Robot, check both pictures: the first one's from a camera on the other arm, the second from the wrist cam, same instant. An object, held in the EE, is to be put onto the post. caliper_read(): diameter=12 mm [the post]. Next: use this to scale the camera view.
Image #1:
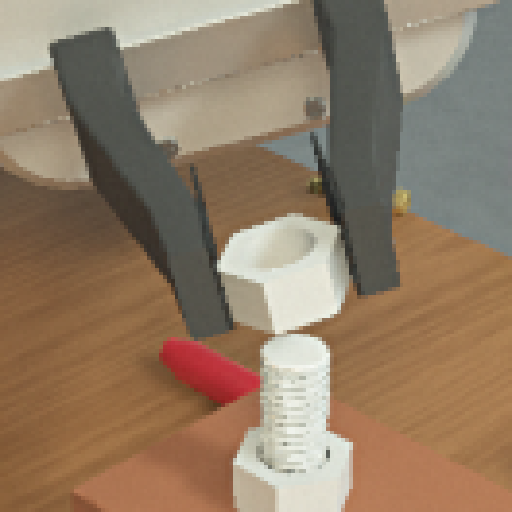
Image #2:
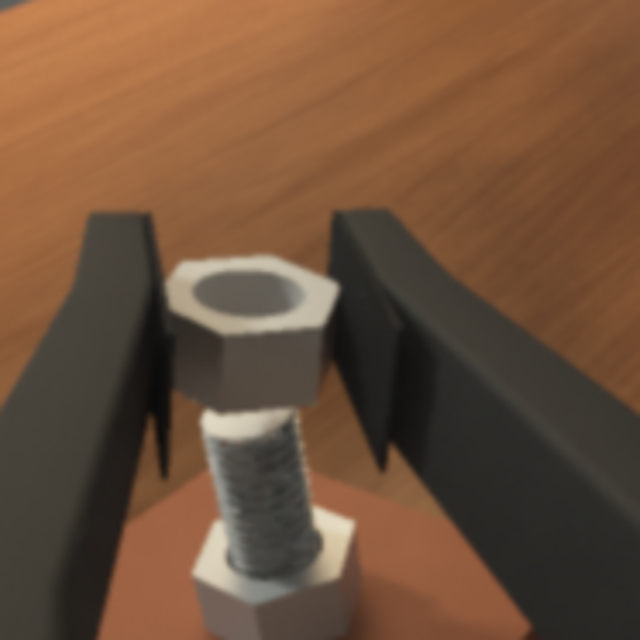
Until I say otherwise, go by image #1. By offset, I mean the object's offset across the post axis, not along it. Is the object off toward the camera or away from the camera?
away from the camera

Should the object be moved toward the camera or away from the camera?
toward the camera

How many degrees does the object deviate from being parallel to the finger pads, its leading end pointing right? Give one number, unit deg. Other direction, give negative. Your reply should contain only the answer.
0

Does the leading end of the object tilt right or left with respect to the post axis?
right

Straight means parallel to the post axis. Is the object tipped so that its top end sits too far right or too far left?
left
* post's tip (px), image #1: (295, 350)
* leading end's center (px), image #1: (291, 299)
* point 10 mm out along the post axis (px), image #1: (296, 299)
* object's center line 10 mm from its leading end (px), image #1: (278, 249)
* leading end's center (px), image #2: (243, 371)
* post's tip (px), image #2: (248, 412)
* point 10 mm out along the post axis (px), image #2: (234, 342)
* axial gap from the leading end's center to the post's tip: 8.0 mm
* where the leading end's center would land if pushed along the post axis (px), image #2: (254, 428)
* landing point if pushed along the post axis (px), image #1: (290, 339)

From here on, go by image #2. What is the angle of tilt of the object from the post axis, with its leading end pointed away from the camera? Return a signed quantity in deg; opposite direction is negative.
-1

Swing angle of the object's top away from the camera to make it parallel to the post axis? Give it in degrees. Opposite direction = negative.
-1
